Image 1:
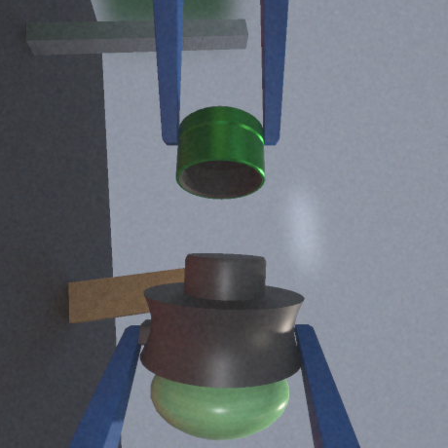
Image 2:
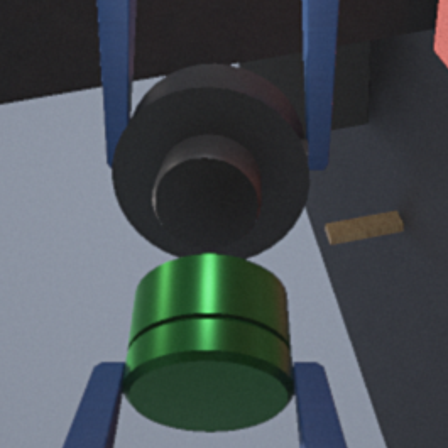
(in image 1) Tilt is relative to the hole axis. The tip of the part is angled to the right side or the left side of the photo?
It is angled to the right side.
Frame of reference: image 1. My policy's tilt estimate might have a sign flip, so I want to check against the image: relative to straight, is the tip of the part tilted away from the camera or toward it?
The tip is tilted toward the camera.
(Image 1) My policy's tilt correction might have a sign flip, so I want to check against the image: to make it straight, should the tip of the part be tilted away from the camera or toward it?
The tip should be tilted away from the camera.
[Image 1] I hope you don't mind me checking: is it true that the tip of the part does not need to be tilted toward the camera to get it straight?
Yes
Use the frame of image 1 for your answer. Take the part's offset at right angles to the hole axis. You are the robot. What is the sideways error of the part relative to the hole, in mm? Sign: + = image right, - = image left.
+2.3 mm
